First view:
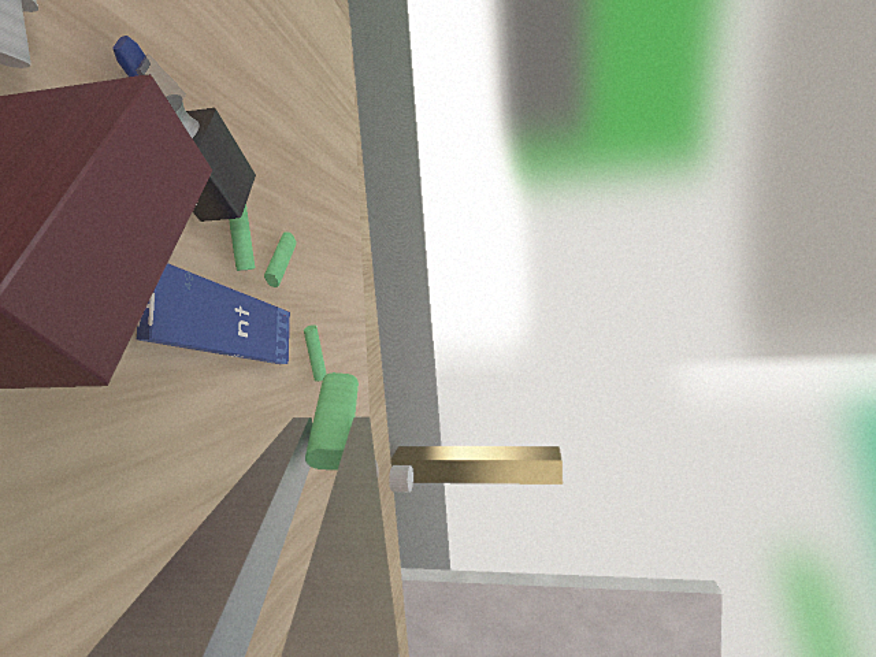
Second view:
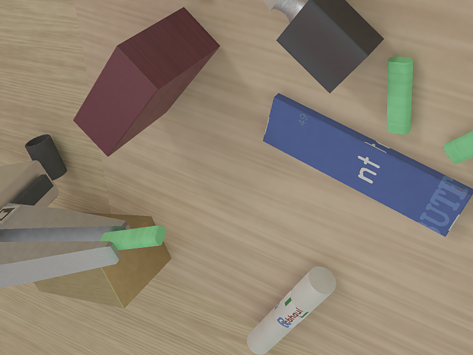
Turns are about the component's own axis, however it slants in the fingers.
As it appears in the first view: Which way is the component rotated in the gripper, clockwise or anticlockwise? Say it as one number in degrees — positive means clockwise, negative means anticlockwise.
11
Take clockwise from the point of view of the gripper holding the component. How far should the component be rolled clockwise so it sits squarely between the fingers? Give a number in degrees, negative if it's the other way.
-11
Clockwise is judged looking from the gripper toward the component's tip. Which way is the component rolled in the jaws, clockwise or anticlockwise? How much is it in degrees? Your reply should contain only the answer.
11° clockwise
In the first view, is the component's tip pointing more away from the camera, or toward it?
away
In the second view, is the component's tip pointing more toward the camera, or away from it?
toward
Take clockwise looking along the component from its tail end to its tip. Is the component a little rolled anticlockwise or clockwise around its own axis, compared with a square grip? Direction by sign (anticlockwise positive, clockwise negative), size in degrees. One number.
-11
